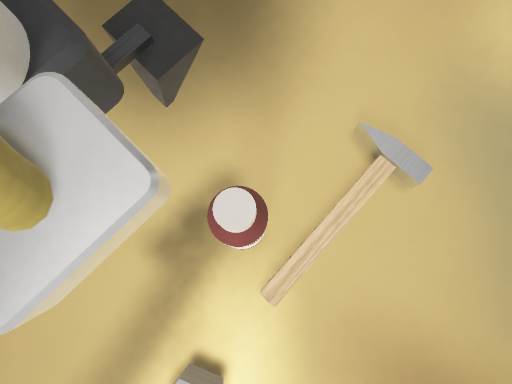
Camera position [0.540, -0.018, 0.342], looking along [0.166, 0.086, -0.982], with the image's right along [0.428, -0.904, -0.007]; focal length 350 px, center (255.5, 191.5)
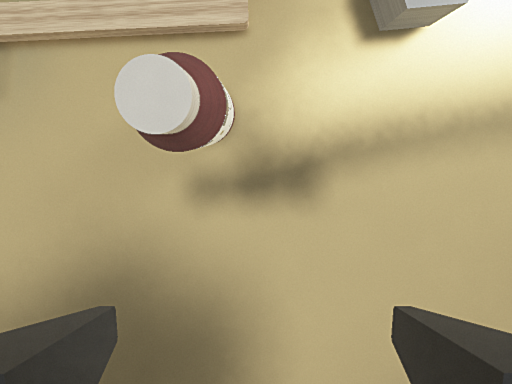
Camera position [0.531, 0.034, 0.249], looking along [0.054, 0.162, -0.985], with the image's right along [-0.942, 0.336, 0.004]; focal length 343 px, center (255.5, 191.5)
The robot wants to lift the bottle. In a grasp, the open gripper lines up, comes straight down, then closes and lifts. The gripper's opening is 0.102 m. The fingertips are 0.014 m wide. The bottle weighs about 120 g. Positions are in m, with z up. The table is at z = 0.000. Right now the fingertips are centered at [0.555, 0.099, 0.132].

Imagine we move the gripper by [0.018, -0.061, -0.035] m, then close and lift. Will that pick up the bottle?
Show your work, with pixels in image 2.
Open fingertips: [55, 172] and [284, 173]
Their height above the table: 0.097 m
Way in: clear.
Between the pads: nothing. They close 0.009 m to the side of it.
Answer: No.
